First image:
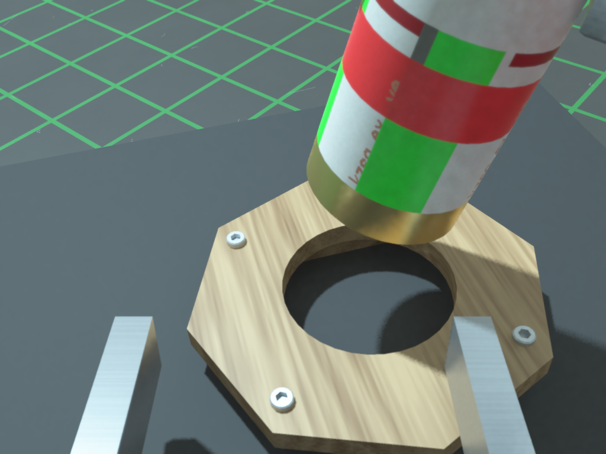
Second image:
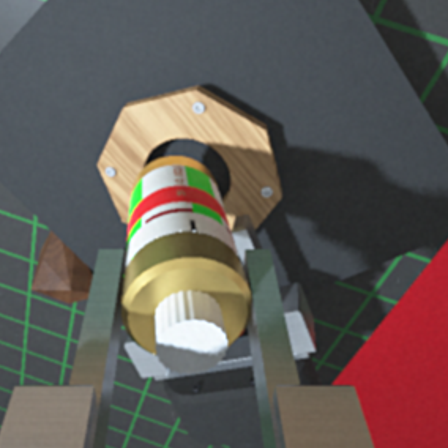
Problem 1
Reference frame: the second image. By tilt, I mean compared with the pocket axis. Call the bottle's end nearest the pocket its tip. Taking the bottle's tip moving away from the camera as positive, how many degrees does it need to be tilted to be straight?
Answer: -11°
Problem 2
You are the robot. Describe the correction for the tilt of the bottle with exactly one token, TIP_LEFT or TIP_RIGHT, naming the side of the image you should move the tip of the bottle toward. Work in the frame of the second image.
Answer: TIP_RIGHT
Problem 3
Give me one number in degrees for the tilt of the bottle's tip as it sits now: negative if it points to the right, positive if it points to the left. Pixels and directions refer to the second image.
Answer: +13°
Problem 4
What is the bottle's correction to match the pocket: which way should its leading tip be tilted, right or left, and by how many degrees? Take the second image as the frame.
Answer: Right, 13 degrees
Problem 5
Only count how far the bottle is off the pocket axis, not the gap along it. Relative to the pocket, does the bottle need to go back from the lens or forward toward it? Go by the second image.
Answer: Back from the lens, 7 mm.
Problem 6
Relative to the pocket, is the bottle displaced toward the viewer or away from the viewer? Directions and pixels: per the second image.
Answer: Toward the viewer
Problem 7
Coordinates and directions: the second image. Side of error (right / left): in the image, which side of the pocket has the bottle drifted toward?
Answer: Left
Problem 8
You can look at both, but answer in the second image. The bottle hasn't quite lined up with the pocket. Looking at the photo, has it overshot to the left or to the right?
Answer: It has overshot to the left.
